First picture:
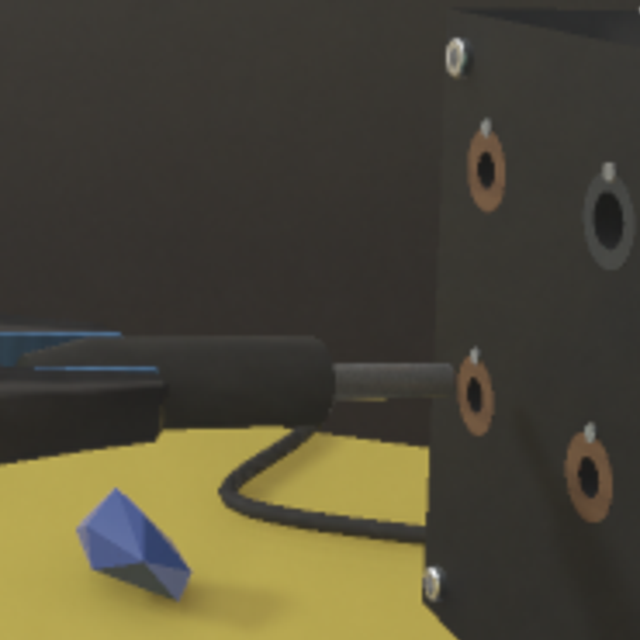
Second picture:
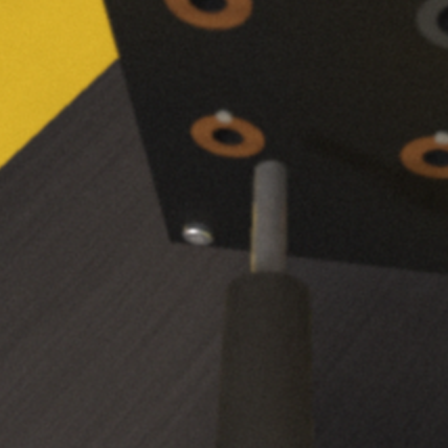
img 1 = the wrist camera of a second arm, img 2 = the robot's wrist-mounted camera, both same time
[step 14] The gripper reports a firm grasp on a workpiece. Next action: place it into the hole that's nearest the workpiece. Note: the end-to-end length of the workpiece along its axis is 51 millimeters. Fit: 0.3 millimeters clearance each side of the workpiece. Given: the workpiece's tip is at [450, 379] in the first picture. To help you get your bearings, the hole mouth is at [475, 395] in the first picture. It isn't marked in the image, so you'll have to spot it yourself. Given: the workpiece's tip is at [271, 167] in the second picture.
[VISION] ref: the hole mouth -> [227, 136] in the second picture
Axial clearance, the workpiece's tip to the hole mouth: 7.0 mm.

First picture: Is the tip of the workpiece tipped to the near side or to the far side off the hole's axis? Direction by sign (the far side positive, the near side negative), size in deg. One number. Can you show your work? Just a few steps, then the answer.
If it were straight, the workpiece would be seen about 66° from end-on
It's seen about 56° from end-on
Its tail end leans 66 - 56 = 10° to the near side, so its tip points to the far side
Answer: 10

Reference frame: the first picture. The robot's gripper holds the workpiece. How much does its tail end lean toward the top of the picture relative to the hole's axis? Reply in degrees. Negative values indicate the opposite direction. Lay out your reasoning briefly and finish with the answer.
Tip at [450, 379]
30 mm back along its center line: [214, 383]
If it were straight, that would be at [200, 405]
The difference has a component of 19.6 px toward the top of the picture
At about 9.27 px/mm, that's 19.6 / 9.27 = 2.1 mm
Its tail end leans asin(2.1 / 30) = 4° that way, so its tip points toward the bottom of the picture
Answer: 4

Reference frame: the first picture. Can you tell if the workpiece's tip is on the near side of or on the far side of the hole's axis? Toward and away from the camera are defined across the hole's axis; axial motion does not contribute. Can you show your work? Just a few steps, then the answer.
The first picture: tip at [450, 379], hole at [475, 395]
The second picture: tip at [271, 167], hole at [227, 136]
Let g be the gap along the axis, d the offset away from the first picture's camera, and s the offset downward in the first picture
s ≈ -2.2 mm
In the first picture it looks 2.7 mm out along the axis: 0.9 g + 0.43 d = 2.7
In the second picture it looks 6.1 mm across the axis (right is positive): -0.85 d + 0.52 s = 6.1
Solving: g = 7.1 mm, d = -8.5 mm
Answer: near side
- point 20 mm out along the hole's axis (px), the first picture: [323, 412]
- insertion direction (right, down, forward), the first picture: [0.94, -0.07, 0.33]
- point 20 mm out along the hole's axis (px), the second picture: [200, 273]
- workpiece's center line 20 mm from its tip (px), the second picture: [267, 310]
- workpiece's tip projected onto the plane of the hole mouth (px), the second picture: [278, 121]
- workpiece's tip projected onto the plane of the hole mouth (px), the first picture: [503, 374]

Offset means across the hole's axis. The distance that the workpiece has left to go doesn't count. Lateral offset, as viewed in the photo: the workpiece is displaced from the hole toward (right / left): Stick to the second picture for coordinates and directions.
Right

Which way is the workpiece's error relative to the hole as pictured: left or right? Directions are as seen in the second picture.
Right
